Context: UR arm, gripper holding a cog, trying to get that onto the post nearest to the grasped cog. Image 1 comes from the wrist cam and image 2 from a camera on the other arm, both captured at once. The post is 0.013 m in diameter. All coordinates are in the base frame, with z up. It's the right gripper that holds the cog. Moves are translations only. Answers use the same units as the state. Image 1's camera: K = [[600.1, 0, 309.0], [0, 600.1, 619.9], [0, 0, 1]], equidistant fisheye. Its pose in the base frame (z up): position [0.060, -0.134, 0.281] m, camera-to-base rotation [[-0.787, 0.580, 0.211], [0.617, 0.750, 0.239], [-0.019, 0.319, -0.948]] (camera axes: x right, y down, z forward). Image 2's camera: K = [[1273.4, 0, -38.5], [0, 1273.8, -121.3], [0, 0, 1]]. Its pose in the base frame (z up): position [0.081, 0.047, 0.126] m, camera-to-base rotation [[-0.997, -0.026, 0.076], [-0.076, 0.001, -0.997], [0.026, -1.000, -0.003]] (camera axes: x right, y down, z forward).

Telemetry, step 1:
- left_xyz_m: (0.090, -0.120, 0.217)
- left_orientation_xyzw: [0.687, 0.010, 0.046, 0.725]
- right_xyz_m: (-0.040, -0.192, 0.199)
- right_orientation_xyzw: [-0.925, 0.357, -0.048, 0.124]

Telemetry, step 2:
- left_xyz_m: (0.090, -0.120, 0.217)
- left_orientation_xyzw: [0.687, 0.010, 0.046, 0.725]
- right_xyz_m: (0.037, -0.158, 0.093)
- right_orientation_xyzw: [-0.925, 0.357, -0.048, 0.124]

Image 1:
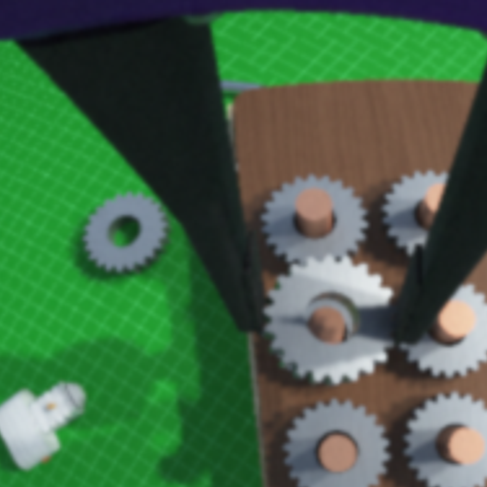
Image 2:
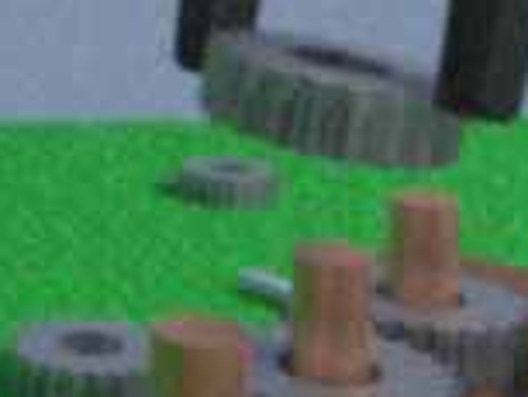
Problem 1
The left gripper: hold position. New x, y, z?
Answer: (0.090, -0.120, 0.217)
